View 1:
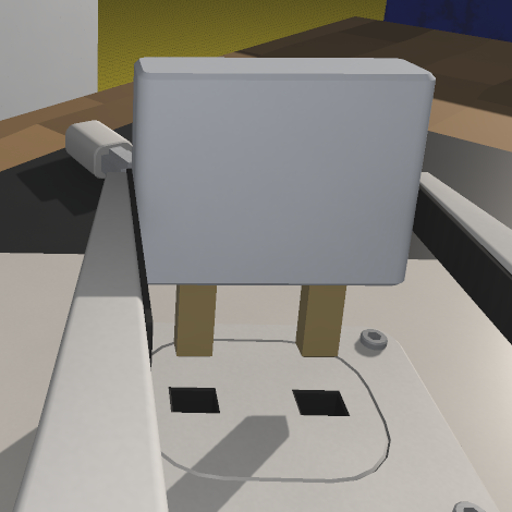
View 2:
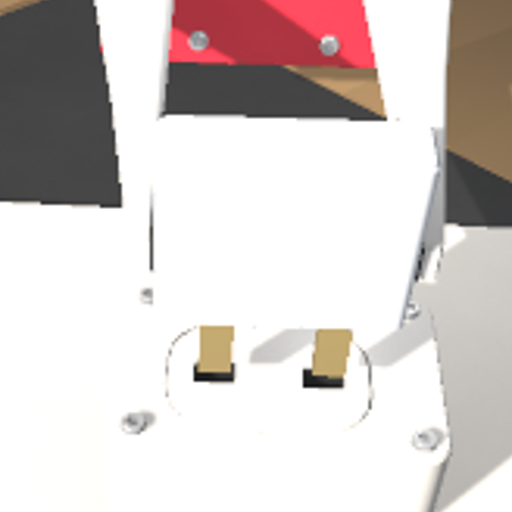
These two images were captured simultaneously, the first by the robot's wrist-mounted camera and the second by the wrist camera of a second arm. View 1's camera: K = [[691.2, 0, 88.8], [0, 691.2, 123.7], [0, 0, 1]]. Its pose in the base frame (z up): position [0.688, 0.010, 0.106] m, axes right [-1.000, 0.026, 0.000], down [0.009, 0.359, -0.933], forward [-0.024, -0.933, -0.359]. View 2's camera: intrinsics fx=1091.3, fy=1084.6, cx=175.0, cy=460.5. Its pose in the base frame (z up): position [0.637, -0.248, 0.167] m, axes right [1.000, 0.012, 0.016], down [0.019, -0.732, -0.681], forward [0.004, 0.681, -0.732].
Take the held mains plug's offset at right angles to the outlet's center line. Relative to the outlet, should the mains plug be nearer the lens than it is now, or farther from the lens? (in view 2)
Farther
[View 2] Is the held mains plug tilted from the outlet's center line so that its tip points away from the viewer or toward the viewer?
Away
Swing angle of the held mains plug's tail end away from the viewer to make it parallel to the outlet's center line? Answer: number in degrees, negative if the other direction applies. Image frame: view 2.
4
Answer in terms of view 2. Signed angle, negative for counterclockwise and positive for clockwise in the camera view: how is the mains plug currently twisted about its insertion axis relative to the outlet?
-2°
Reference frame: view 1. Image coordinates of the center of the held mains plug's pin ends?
(254, 351)
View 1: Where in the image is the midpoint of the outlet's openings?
(256, 401)
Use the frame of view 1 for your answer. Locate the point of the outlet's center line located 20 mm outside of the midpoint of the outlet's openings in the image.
(267, 305)
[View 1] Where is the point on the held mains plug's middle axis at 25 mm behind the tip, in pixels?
(265, 223)
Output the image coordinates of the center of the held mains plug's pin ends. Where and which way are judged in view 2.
(271, 368)
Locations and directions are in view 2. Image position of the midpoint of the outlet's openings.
(268, 375)
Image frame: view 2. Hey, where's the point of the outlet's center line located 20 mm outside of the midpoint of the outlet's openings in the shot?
(277, 297)
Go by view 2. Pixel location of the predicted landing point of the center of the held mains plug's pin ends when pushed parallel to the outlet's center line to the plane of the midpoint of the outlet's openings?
(268, 392)
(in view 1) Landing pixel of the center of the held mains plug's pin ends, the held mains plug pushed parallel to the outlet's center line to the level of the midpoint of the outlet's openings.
(251, 380)
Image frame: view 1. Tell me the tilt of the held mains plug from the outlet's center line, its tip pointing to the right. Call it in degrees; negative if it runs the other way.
1
